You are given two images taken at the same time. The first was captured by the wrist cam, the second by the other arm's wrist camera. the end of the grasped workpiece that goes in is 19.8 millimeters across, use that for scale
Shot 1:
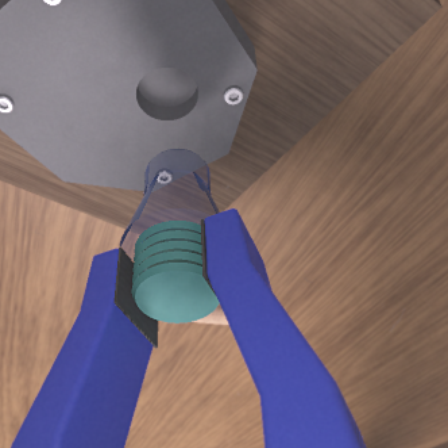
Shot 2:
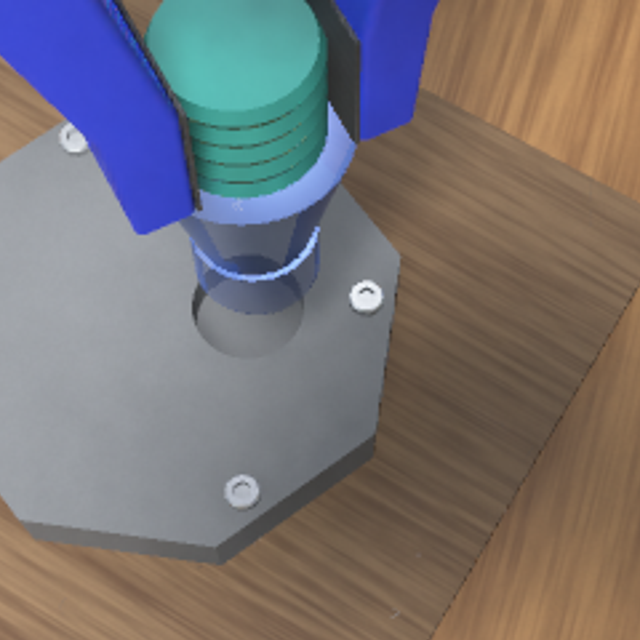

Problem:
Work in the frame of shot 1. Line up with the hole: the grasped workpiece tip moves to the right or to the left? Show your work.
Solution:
Tip at [177, 174], hole at [167, 95]
Gap along the axis ≈ 28.6 mm
Pushed straight in, it lands at [177, 112]
Its miss has a component of 10.5 px to the right
Scale that way ≈ 3.03 px/mm
Offset = 10.5 / 3.03 = 3.5 mm
=> Left
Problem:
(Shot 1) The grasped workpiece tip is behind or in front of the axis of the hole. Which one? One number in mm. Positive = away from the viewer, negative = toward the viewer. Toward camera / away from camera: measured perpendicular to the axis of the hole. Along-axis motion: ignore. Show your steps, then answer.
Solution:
Shot 1: tip at [177, 174], hole at [167, 95]
Shot 2: tip at [257, 263], hole at [248, 306]
Let g be the gap along the axis, d the offset away from shot 1's camera, and s the offset to the right in shot 1
s ≈ 3.5 mm
In shot 1 it looks 22.5 mm out along the axis: 0.6 g + 0.8 d - 0.01 s = 22.5
In shot 2 it looks 6.3 mm out along the axis: 0.44 g - 0.89 d - 0.12 s = 6.3
Solving: g = 28.7 mm, d = 6.6 mm
=> 6.6
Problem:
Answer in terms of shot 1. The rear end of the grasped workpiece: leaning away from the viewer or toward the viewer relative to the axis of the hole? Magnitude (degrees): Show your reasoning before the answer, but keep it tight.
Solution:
Tip at [177, 174]
30 mm back along its center line: [177, 245]
If it were straight, that would be at [177, 252]
The difference has a component of 6.9 px toward the viewer
At about 2.23 px/mm, that's 6.9 / 2.23 = 3.1 mm
Its rear end leans asin(3.1 / 30) = 6° that way, so its tip points away from the viewer
=> Toward, 6°
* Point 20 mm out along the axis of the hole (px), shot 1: [166, 137]
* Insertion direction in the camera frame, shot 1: [0.02, -0.84, 0.54]
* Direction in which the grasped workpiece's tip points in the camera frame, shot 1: [0.02, -0.78, 0.63]
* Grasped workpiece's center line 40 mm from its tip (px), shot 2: [238, 86]
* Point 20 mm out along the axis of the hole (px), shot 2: [239, 251]
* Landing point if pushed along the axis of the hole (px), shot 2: [267, 340]
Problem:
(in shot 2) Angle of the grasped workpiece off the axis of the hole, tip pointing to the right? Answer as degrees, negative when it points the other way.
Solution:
-1
